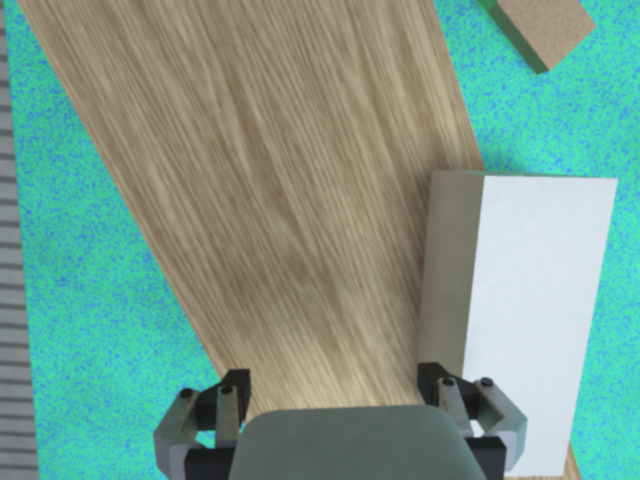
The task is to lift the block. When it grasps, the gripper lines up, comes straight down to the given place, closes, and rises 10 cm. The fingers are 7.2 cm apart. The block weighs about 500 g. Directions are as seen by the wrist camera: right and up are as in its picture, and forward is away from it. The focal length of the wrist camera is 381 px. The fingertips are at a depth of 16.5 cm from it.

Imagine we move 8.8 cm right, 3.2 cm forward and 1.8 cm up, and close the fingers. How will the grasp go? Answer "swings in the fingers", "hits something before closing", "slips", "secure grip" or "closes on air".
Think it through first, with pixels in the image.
Open fingertips: (433, 322) and (570, 318)
Their height above the table: 4.4 cm
Way in: clear.
The fingers overlap it by 2.3 cm from their tips.
Width at the pads: 5.6 cm
Once gripped, the pads press on it head-on.
Weight: about 500 g
Center of mass: (492, 311), 0.1 cm horizontally from the middle of where it's gripped
The pads can hold that.
Answer: secure grip

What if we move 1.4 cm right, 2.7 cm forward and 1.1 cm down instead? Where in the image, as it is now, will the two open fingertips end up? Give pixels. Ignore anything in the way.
(288, 382) and (431, 377)
